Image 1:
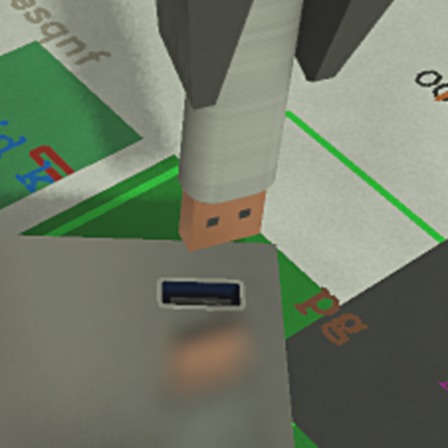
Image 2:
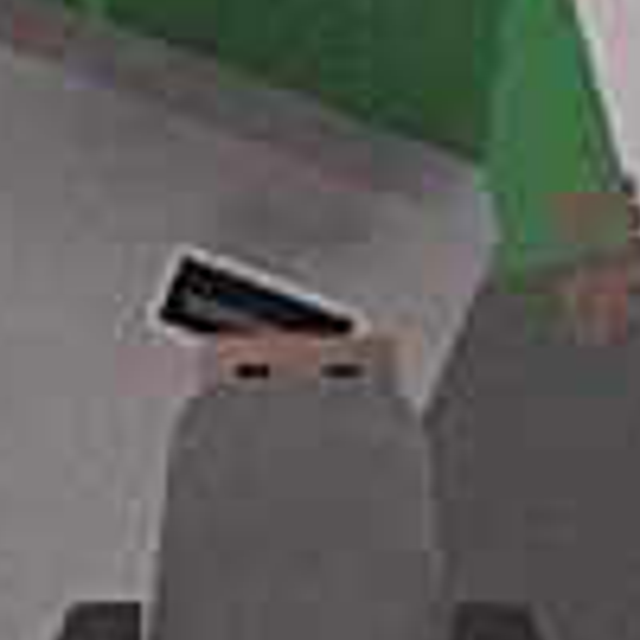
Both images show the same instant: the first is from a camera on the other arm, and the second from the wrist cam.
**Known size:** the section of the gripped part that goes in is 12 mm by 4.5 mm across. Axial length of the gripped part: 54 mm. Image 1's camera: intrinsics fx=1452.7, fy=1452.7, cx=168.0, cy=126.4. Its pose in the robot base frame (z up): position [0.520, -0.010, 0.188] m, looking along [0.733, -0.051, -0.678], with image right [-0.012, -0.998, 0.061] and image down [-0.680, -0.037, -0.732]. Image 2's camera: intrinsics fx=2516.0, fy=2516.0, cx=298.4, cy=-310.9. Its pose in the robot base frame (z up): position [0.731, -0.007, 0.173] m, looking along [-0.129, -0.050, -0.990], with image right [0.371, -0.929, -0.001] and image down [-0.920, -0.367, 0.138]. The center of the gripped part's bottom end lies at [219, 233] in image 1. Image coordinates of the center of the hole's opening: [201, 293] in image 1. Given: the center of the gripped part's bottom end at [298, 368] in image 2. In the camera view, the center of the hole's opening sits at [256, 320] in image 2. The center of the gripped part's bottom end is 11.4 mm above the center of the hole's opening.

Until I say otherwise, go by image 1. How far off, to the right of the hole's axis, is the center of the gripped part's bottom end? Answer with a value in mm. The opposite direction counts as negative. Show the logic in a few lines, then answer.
Tip at [219, 233], hole at [201, 293]
Gap along the axis ≈ 11.4 mm
Pushed straight in, it lands at [213, 282]
Its miss has a component of 10.9 px to the right
Scale that way ≈ 6.32 px/mm
Offset = 10.9 / 6.32 = 1.7 mm
=> 1.7
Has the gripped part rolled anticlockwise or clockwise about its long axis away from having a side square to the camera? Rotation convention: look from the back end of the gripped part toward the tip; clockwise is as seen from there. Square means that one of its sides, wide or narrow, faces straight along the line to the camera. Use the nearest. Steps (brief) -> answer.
Across its tip, its midline runs from [183, 242] to [254, 224]
Square to the camera, that would run from [180, 228] to [258, 238]
So it's rolled about 29° anticlockwise
=> Anticlockwise
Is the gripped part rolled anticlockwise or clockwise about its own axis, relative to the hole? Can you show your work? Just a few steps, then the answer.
Across its tip, its midline runs from [183, 242] to [254, 224]
Matched to the hole, that would run from [180, 232] to [258, 234]
So it's rolled about 22° anticlockwise
=> Anticlockwise
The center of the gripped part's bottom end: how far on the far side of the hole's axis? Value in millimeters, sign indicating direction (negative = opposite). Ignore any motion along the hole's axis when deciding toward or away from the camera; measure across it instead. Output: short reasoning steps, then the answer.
Image 1: tip at [219, 233], hole at [201, 293]
Image 2: tip at [298, 368], hole at [256, 320]
Let g be the gap along the axis, d the offset away from image 1's camera, and s the offset to the right in image 1
s ≈ 1.7 mm
In image 1 it looks 9.5 mm out along the axis: 0.65 g + 0.76 d = 9.5
In image 2 it looks 2.7 mm out along the axis: 0.38 g - 0.83 d + 0.41 s = 2.7
Solving: g = 11.4 mm, d = 2.8 mm
=> 2.8
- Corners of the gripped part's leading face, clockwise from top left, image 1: [177, 232], [248, 214], [260, 234], [189, 253]
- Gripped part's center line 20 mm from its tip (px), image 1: [231, 138]
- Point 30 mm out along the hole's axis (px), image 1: [217, 157]
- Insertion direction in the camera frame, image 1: [-0.06, 0.73, 0.68]
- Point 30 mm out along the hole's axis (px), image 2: [246, 533]
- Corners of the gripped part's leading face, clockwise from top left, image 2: [201, 333], [396, 333], [396, 402], [201, 402]
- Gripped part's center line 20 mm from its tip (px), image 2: [298, 518]
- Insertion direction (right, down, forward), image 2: [0.00, -0.14, 0.99]
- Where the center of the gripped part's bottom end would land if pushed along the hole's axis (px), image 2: [299, 298]
